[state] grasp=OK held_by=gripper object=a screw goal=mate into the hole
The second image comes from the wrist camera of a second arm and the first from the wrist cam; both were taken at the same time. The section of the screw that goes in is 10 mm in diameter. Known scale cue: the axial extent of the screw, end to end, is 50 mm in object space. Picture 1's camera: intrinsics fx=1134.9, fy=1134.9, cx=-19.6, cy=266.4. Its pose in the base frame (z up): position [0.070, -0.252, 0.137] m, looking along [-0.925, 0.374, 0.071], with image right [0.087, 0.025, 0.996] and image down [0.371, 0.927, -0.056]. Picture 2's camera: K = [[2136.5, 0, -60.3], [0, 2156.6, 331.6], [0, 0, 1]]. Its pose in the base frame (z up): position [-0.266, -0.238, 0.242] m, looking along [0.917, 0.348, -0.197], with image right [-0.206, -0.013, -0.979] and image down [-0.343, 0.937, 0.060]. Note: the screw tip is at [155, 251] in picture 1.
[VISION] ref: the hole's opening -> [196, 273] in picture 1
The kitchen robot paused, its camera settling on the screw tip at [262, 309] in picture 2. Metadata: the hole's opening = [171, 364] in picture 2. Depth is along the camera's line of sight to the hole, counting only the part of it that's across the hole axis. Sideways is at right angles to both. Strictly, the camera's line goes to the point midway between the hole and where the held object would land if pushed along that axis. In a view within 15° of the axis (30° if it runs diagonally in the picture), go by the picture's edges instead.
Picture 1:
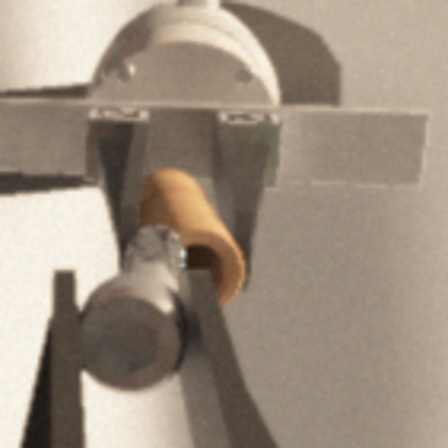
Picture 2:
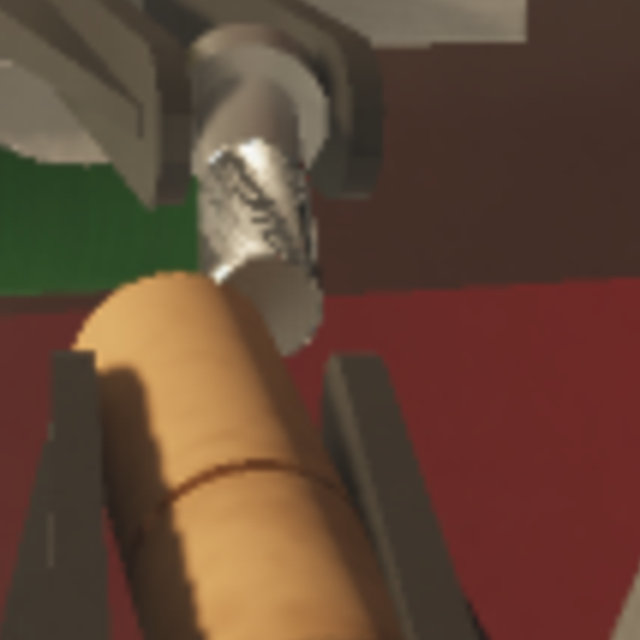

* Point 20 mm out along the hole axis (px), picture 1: [213, 309]
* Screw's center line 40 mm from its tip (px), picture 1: [134, 322]
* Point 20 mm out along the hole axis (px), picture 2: [133, 262]
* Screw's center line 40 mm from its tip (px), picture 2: [248, 128]
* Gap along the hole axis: 0.9 mm
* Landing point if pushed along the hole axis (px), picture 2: [264, 314]
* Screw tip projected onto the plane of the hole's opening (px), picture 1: [155, 250]

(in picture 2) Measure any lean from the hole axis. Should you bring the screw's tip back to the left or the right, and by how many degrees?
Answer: The right, 9°

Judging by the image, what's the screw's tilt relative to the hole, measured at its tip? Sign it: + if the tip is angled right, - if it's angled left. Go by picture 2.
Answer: -9°

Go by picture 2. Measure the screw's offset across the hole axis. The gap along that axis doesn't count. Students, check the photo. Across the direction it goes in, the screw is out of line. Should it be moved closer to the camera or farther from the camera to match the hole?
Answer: Farther

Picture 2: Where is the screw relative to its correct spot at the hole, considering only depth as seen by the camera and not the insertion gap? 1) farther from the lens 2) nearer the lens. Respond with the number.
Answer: 2
